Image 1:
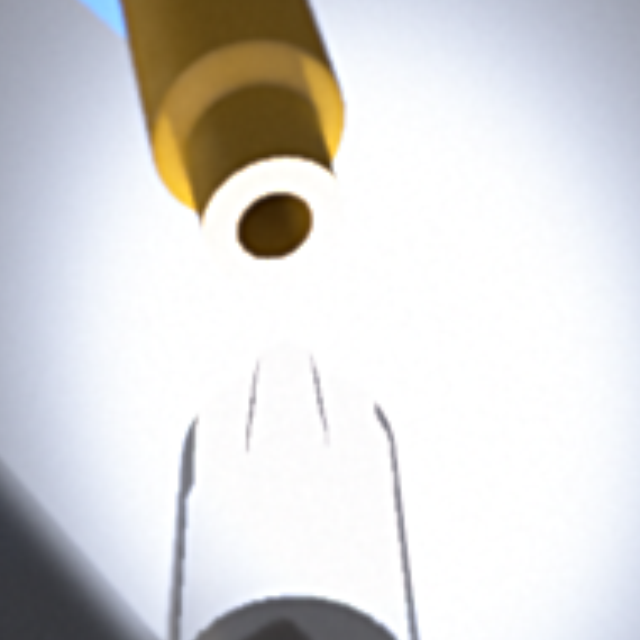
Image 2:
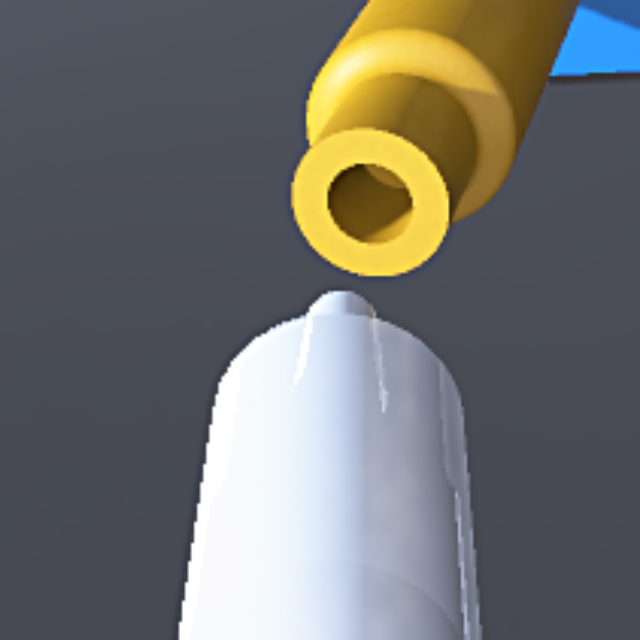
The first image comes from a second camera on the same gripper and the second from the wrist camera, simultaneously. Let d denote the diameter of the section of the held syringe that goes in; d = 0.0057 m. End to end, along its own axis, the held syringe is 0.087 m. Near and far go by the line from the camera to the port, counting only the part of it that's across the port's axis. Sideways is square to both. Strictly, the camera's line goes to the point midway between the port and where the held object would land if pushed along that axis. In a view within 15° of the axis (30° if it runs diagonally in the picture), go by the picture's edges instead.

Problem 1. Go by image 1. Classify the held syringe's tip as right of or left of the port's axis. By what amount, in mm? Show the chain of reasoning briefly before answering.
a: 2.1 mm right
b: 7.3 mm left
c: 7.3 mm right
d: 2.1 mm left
Leading end at (285, 367), port at (274, 226)
Gap along the axis ≈ 20.6 mm
Pushed straight in, it lands at (243, 211)
Its miss has a component of 26.0 px left
Scale that way ≈ 12.51 px/mm
Offset = 26.0 / 12.51 = 2.1 mm
Answer: d
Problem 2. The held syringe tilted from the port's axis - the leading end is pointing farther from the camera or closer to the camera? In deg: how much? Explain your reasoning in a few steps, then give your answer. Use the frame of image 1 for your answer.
If it were straight, the held syringe would be seen about 39° from end-on
It's seen about 28° from end-on
Its tail end leans 39 - 28 = 11° closer to the camera, so its leading end points farther from the camera
Answer: farther, 11°
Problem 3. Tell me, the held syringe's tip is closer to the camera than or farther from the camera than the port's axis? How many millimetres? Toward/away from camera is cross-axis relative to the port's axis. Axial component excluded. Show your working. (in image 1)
Image 1: leading end at (285, 367), port at (274, 226)
Image 2: leading end at (342, 322), port at (370, 204)
Let g be the gap along the axis, d the offset away from image 1's camera, and s the offset to the right in image 1
s ≈ -2.1 mm
In image 1 it looks 9.7 mm out along the axis: 0.56 g + 0.83 d + 0.01 s = 9.7
In image 2 it looks 2.1 mm across the axis (right is positive): -1.0 d + 0.1 s = 2.1
Solving: g = 20.8 mm, d = -2.3 mm
Answer: closer, 2.3 mm
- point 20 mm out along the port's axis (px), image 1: (317, 377)
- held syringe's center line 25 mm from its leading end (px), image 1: (289, 561)
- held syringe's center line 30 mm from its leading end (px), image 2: (332, 584)
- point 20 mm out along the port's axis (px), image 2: (301, 329)
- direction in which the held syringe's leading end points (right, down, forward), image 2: [0.03, -0.47, 0.88]
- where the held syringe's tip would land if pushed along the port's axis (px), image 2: (408, 193)
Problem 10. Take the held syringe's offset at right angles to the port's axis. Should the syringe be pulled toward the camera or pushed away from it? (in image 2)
pushed
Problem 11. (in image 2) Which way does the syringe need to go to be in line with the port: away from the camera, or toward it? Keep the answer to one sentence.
It needs to go away from the camera.
